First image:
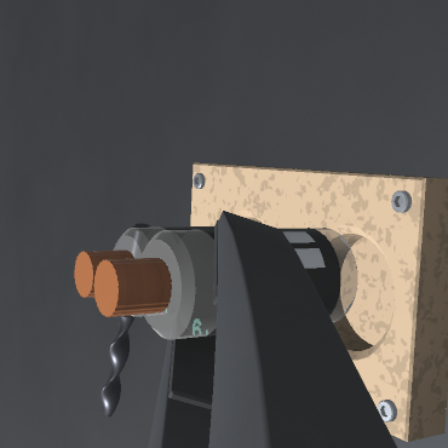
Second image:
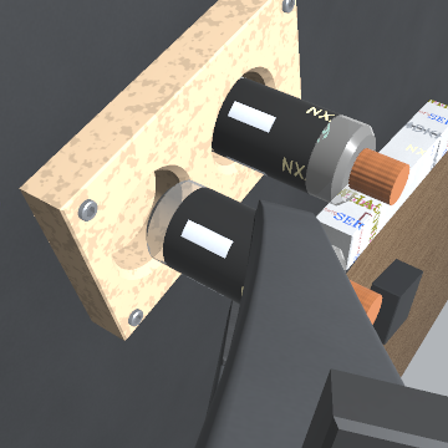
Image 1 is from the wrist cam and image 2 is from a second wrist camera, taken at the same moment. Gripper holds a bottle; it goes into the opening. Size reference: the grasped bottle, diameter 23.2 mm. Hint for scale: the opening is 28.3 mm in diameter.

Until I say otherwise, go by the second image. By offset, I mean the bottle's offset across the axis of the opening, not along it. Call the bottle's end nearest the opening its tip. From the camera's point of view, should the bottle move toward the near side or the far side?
Toward the near side.

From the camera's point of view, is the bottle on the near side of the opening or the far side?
The far side.

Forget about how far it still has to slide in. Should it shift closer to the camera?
Yes

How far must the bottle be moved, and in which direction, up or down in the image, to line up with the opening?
3.1 mm down

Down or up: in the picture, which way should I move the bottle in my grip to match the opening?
down
